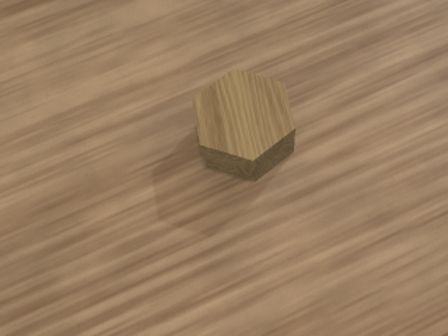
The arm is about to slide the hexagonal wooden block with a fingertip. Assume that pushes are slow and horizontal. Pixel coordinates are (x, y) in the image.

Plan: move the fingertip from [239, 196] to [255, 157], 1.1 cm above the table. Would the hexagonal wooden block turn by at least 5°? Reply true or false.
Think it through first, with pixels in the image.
In the image, it goes mostly up.
The center of mass is at [244, 125].
The push's line passes right of the center of mass.
Pushing up, right of the center of mass, turns it counterclockwise.
Answer: true
